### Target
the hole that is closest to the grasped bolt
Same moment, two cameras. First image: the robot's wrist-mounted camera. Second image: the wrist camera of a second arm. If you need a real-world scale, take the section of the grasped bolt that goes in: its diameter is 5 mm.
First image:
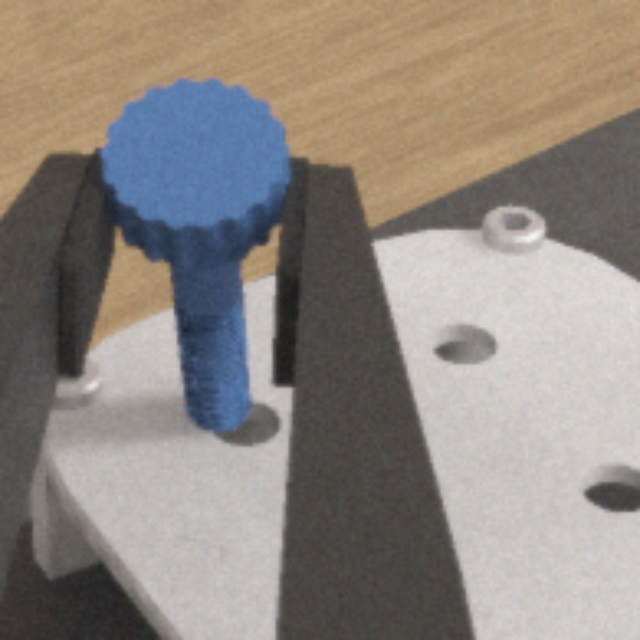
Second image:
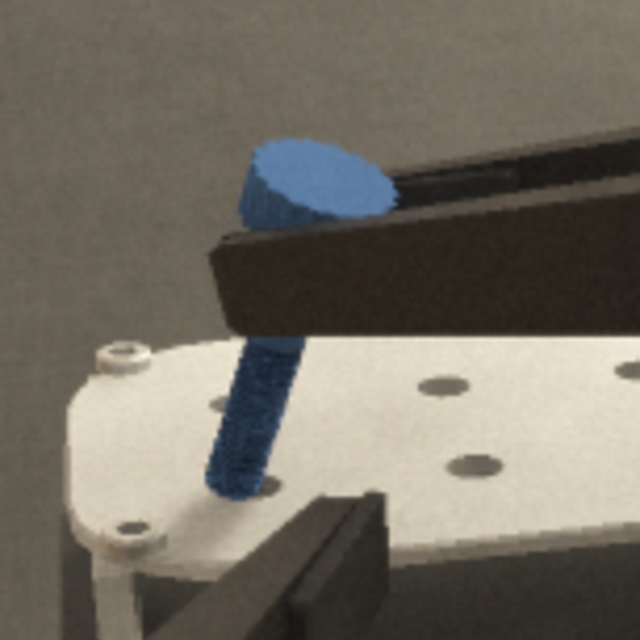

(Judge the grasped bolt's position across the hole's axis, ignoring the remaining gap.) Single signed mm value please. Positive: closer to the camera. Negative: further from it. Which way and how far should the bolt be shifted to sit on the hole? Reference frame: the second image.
-1
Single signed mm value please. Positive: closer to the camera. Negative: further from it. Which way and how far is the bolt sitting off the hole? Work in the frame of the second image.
1
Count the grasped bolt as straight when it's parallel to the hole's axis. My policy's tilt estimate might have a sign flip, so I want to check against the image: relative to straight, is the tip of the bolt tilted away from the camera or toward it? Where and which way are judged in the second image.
The tip is tilted away from the camera.
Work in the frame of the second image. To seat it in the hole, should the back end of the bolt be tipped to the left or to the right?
left
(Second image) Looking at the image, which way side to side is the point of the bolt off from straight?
Left
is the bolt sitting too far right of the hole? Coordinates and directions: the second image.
no
